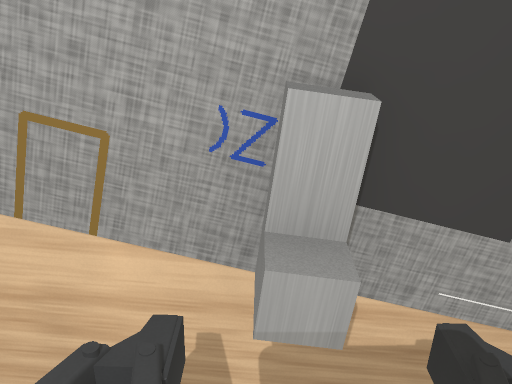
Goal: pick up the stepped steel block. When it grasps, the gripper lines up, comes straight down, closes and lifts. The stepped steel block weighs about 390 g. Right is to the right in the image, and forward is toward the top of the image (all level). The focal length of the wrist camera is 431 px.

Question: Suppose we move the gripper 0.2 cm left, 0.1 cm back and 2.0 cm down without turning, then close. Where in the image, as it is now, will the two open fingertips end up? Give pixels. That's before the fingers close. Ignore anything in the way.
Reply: (188, 301) and (405, 308)

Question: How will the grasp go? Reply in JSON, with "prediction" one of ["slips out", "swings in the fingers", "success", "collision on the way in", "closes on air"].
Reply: {"prediction": "success"}

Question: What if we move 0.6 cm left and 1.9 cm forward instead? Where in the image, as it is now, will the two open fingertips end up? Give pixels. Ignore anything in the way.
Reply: (160, 287) and (420, 295)

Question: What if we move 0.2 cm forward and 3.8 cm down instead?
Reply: (200, 266) and (397, 272)

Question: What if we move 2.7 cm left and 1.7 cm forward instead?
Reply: (92, 292) and (350, 300)
